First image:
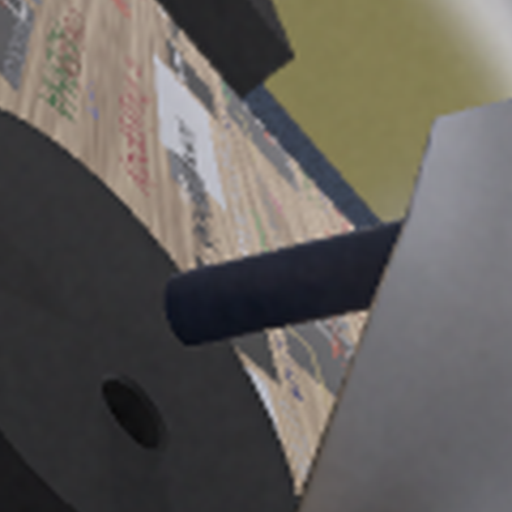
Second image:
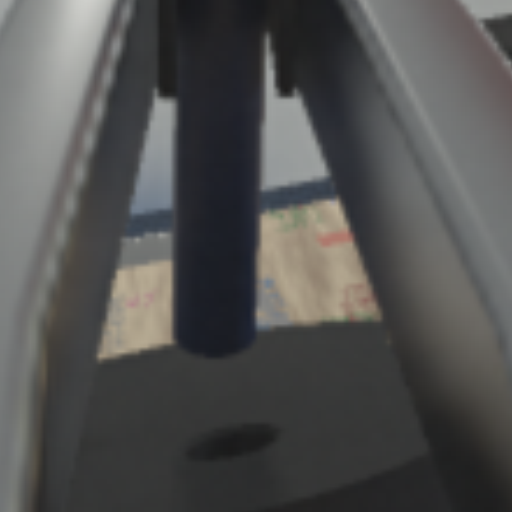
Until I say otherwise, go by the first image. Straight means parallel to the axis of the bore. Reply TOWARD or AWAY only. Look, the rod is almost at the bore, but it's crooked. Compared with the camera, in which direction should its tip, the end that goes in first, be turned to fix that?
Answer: TOWARD
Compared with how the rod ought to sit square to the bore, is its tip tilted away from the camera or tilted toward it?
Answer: Away from the camera
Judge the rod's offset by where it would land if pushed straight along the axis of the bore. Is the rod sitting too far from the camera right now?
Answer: Yes
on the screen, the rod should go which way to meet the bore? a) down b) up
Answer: a
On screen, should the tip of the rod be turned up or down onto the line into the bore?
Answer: down
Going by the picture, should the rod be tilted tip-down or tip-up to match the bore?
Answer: tip-down
